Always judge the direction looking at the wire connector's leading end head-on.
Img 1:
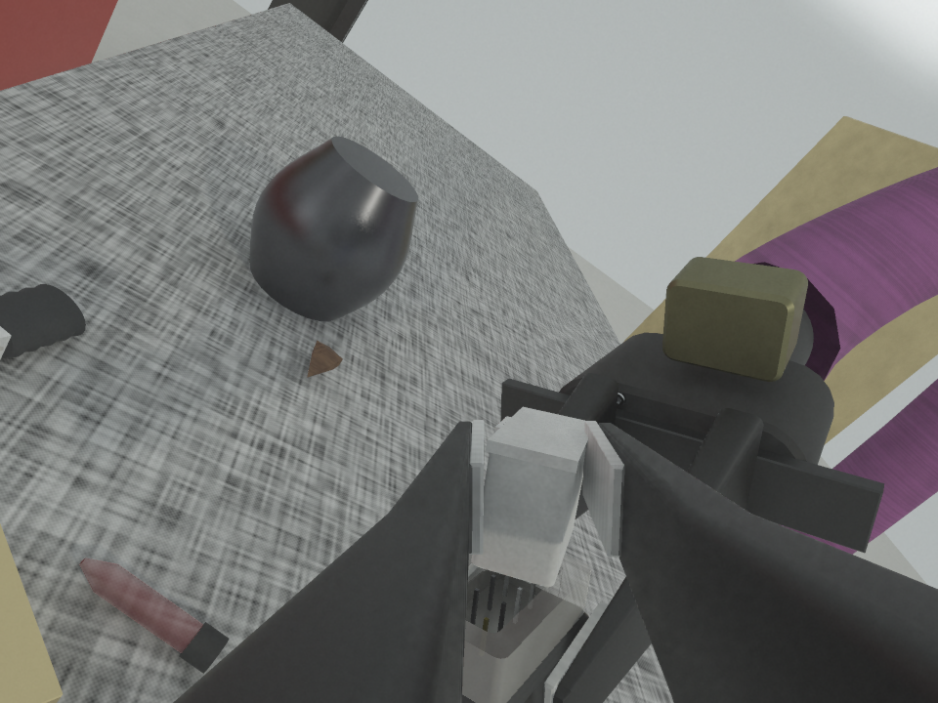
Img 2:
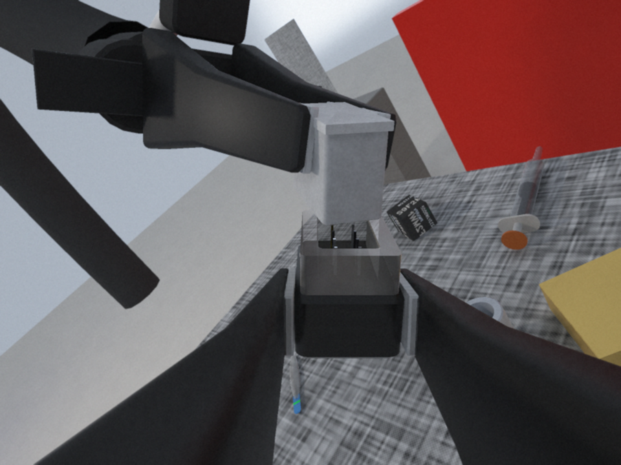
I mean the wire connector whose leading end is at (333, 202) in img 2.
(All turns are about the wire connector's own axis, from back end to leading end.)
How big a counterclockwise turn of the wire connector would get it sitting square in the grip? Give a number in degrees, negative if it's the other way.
-15

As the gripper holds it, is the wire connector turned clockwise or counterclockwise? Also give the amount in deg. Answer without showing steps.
15 degrees counterclockwise
